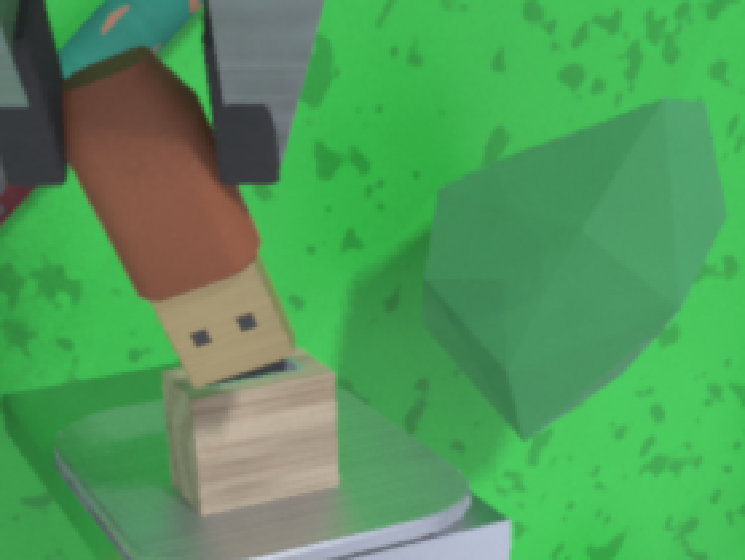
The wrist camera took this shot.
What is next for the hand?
Tilt the gripped USB drive's back end 19 deg right and 11 deg away from the camera, pivoting on its tip. Twist it 26 deg counterclockwise, as seen from its back end. Move the gripped USB drive 19.1 mm away from the camera. Then guide it straight in.
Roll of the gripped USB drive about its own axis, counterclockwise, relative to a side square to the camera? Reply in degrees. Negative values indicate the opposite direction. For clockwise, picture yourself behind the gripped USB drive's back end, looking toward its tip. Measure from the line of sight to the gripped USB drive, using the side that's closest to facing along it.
-14
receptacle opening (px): [247, 371]
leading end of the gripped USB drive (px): [245, 362]
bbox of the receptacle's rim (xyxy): [193, 357, 300, 386]
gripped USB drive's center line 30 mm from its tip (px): [124, 111]
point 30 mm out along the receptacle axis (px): [229, 120]
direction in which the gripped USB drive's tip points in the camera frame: [0.35, 0.70, 0.62]
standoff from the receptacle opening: 7.8 mm
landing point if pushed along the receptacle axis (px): [249, 428]
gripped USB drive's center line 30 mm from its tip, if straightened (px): [225, 73]
